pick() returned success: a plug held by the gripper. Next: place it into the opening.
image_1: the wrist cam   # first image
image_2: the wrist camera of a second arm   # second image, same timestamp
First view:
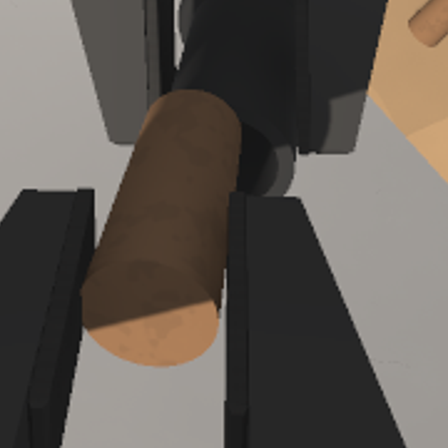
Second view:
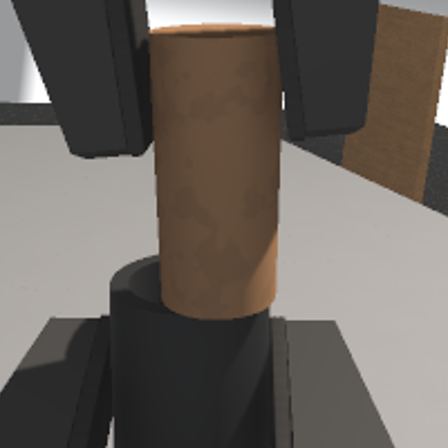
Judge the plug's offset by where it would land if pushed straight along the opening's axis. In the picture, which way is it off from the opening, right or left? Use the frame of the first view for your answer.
left
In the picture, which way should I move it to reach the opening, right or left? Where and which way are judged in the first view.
right
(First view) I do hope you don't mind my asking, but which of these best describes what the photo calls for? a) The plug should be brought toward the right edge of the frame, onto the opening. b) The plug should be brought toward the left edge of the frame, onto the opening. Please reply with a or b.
a
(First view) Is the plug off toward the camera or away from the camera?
toward the camera
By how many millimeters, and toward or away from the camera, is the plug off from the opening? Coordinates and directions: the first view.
4.8 mm toward the camera.
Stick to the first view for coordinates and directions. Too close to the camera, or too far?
Too close.
